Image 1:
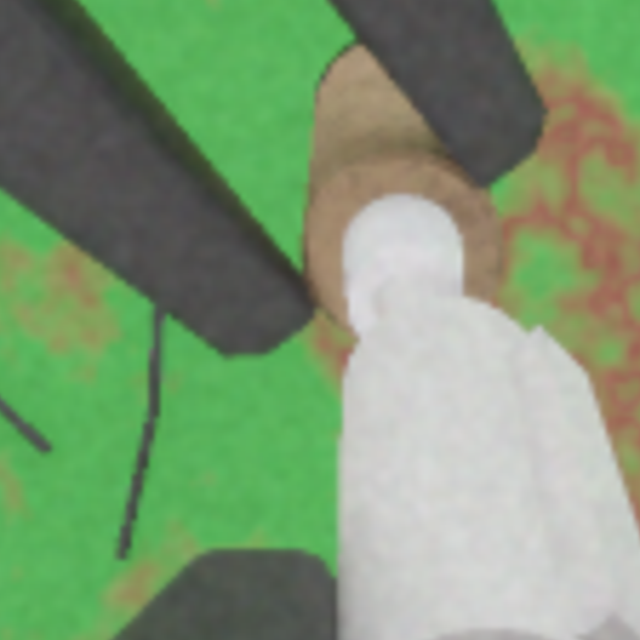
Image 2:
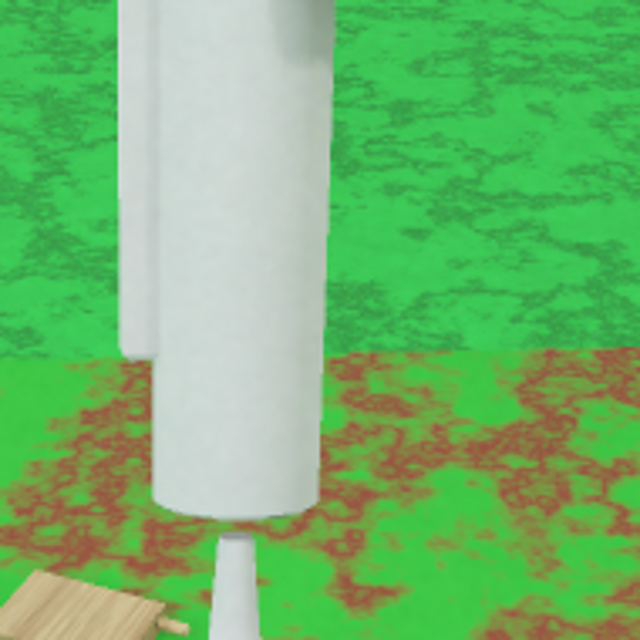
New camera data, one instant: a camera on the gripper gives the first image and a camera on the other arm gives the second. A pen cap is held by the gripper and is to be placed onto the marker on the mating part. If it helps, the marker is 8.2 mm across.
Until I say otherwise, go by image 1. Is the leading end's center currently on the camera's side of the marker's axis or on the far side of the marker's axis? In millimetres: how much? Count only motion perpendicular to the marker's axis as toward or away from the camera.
far side, 3.0 mm

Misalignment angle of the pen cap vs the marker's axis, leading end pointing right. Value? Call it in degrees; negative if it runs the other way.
0.0
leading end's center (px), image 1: [444, 394]
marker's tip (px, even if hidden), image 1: [409, 341]
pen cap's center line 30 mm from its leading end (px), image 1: [466, 572]
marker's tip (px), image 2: [236, 536]
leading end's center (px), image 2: [235, 500]
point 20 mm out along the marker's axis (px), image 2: [240, 248]
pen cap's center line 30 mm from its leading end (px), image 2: [243, 63]
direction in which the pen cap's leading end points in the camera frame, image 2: [0.00, 0.95, 0.31]
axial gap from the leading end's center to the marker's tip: 1.8 mm
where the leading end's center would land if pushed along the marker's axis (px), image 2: [235, 524]
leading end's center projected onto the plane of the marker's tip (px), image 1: [443, 386]
